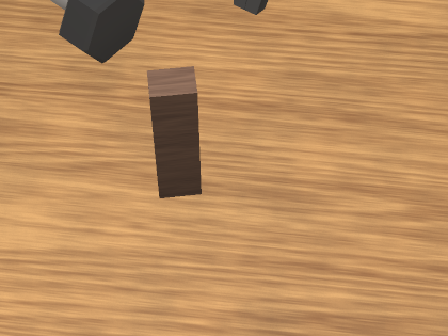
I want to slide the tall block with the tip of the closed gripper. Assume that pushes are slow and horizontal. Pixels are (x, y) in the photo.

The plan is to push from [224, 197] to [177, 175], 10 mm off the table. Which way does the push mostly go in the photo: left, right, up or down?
left

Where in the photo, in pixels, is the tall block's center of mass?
[175, 136]

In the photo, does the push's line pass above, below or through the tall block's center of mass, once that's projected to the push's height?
Through it

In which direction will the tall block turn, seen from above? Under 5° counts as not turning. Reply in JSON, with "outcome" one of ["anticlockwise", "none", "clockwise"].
{"outcome": "none"}
